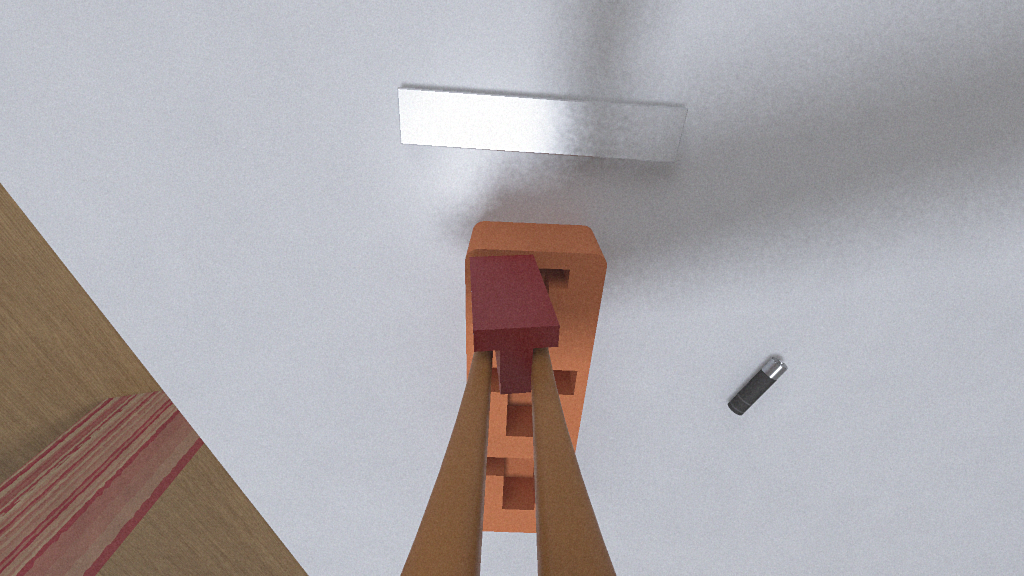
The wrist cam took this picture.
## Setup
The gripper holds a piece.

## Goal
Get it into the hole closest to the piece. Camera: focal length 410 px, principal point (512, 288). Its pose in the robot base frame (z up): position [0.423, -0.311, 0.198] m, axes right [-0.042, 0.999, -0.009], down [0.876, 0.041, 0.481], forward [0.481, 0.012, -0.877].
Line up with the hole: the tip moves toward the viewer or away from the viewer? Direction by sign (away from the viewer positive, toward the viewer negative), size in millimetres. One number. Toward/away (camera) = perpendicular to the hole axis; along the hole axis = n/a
8
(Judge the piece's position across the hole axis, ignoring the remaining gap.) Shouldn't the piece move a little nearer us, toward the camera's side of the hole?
No
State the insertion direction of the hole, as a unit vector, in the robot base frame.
[0.00, 0.00, -1.00]
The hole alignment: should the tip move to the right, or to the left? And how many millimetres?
16 mm right
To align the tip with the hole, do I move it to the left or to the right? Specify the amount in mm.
16 mm right
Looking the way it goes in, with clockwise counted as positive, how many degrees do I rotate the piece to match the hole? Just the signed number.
+2
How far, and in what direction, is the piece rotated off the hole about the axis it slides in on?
2 degrees counterclockwise
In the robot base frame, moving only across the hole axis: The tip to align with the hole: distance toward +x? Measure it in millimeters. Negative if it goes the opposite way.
7
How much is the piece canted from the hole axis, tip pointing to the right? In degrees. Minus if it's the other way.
-7
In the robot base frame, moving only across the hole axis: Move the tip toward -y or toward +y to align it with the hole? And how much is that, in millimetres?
16 mm +y
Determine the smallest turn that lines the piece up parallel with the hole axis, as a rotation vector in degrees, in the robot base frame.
[7, 0, 0]
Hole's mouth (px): (535, 296)
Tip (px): (501, 283)
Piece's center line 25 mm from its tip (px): (507, 312)
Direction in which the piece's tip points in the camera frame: [-0.11, -0.48, 0.87]
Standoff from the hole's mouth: 2 mm
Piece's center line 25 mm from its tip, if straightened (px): (500, 312)
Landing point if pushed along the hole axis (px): (501, 282)
